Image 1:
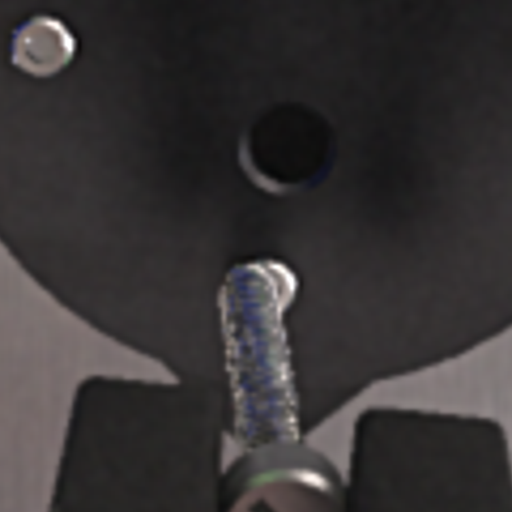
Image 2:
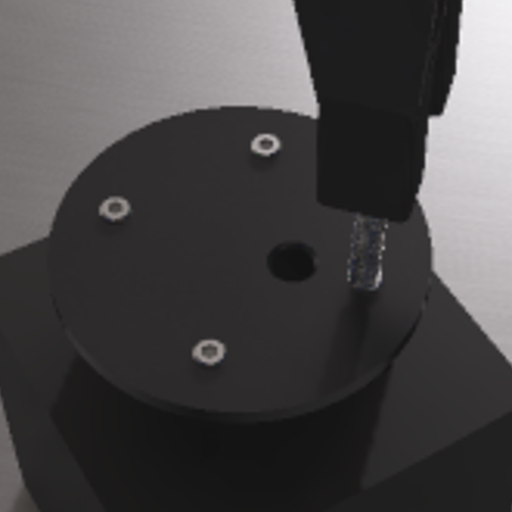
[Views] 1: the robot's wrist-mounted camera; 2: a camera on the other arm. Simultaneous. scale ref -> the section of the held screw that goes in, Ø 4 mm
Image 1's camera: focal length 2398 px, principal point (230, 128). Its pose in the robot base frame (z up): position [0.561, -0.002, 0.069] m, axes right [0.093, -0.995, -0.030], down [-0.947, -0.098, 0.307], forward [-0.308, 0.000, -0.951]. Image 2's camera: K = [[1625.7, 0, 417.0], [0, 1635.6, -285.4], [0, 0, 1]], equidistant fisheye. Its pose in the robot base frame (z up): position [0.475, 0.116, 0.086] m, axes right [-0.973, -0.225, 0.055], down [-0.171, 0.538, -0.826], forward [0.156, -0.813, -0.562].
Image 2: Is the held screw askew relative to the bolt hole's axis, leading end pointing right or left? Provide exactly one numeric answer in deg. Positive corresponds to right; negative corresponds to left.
-3

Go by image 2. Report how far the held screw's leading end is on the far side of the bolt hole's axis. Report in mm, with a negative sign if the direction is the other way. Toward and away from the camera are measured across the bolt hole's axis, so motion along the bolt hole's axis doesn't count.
-4.1

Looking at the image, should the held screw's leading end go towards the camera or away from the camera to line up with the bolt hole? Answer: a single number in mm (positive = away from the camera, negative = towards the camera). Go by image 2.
4.1

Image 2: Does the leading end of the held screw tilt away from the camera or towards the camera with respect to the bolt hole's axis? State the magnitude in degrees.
towards, 5°

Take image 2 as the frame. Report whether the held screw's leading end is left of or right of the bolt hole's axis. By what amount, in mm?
right, 9.0 mm
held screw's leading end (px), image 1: (247, 289)
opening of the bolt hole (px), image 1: (287, 148)
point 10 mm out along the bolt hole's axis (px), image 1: (286, 197)
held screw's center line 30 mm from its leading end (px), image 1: (281, 505)
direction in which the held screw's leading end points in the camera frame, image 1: [-0.06, -0.35, 0.94]
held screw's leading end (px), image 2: (362, 279)
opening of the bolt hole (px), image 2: (292, 261)
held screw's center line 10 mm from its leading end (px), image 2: (369, 226)
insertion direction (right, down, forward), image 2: [-0.06, 0.83, 0.56]
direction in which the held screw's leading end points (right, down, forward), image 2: [-0.11, 0.86, 0.49]
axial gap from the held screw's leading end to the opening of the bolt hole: 2.2 mm
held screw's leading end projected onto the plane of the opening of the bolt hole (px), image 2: (362, 289)
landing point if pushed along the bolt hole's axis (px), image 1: (247, 277)
